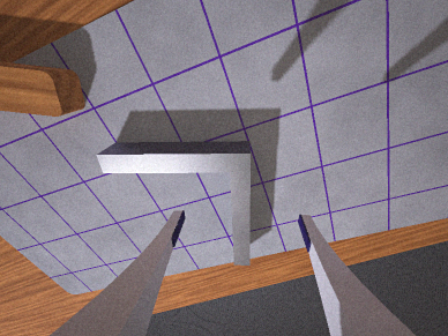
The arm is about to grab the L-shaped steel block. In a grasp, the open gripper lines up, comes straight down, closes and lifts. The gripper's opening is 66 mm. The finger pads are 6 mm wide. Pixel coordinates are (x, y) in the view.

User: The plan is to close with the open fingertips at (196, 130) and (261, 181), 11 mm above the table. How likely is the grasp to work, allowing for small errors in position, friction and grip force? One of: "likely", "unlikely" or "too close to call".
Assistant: unlikely
